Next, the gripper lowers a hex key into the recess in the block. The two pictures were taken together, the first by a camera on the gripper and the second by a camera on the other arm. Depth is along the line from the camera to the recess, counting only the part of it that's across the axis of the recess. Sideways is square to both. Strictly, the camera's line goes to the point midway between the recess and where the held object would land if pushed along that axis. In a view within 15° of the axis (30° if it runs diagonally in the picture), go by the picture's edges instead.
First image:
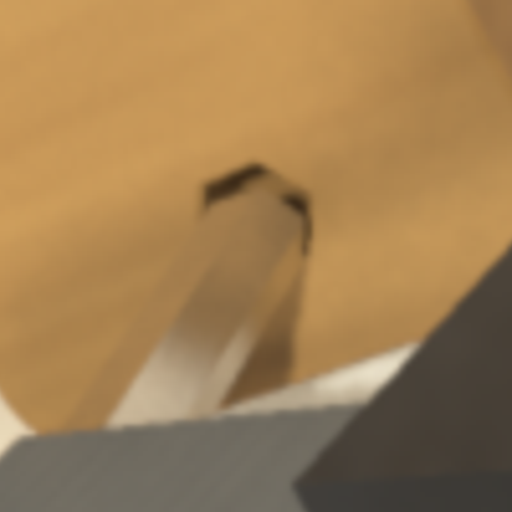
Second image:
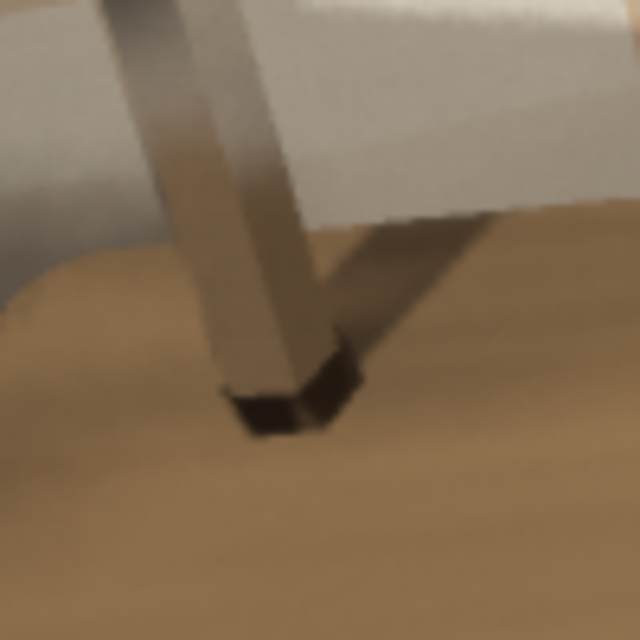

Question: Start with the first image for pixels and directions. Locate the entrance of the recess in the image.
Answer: (254, 219)
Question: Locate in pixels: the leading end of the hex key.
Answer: (257, 232)
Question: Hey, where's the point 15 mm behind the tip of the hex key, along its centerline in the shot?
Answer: (194, 332)
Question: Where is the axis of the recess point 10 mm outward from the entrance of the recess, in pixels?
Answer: (210, 282)
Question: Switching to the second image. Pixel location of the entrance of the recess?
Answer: (295, 382)
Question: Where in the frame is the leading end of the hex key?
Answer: (276, 356)
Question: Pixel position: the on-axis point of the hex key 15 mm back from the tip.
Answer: (222, 182)
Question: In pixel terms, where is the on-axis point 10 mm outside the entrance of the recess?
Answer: (262, 272)
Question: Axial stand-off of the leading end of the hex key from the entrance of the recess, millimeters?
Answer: 2 mm
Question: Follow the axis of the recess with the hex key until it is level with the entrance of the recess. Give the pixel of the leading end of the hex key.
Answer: (283, 378)
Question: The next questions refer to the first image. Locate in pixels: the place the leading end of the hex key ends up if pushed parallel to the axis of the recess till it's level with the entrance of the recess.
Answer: (266, 219)
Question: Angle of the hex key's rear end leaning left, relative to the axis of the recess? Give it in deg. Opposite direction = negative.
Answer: -1
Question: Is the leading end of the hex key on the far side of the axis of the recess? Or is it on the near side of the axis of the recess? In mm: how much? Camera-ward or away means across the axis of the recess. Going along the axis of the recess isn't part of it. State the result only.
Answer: 0 mm
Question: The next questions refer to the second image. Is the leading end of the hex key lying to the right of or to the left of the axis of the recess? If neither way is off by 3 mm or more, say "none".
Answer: none
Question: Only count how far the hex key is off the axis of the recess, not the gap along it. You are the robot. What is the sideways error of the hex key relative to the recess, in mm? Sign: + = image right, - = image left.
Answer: -1 mm
